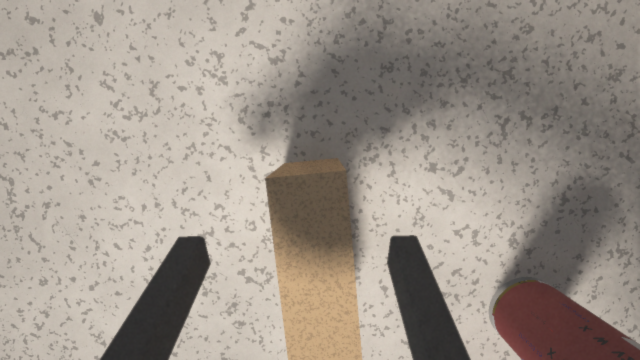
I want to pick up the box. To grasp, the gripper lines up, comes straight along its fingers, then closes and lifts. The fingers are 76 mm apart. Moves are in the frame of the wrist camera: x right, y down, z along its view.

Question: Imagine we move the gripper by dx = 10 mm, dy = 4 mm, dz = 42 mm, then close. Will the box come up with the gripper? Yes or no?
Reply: Yes

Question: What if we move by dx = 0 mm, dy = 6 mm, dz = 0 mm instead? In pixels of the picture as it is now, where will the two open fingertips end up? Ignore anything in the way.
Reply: [208, 266] and [388, 266]

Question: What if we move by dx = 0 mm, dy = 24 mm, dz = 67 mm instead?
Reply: [246, 263] and [364, 263]

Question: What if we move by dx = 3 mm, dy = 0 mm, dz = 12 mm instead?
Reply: [224, 245] and [389, 244]

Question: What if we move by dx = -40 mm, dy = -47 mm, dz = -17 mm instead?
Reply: [81, 133] and [289, 131]

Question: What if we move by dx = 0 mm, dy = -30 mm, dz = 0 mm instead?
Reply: [208, 180] and [388, 179]

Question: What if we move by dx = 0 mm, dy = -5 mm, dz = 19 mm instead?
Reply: [222, 231] and [380, 230]

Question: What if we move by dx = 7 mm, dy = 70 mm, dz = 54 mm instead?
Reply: [252, 346] and [379, 345]

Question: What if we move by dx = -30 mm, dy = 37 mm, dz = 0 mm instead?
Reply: [137, 339] and [317, 339]
